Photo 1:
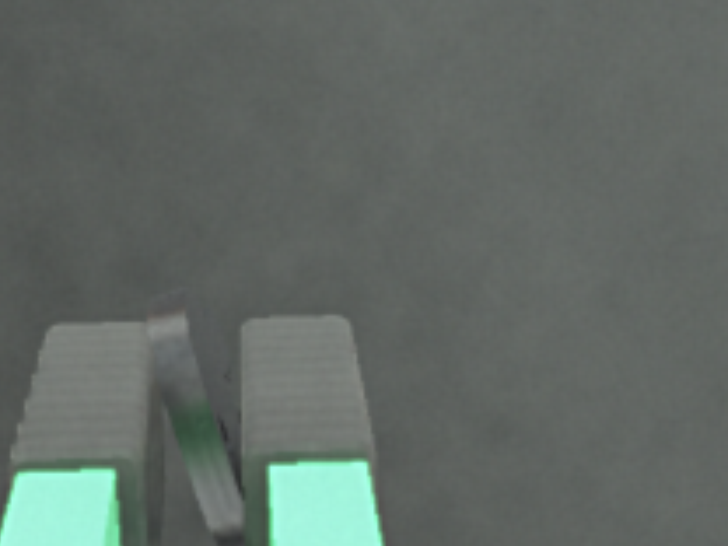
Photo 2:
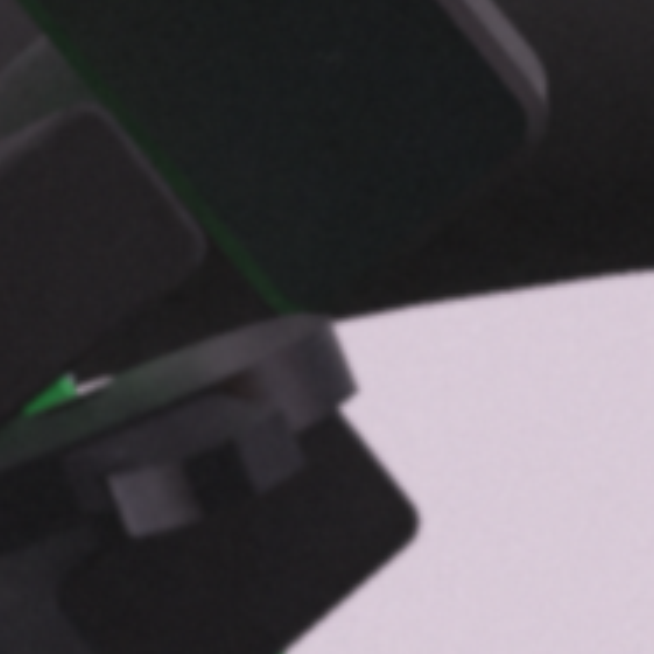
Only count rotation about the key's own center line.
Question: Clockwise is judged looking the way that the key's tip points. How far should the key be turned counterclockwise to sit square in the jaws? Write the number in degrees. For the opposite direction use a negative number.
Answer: -16
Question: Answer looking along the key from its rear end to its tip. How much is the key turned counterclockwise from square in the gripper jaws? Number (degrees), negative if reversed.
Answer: 16
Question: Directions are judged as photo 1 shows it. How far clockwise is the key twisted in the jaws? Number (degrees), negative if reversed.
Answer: -16
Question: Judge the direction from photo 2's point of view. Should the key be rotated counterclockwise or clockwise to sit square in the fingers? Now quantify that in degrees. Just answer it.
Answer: counterclockwise, 16°
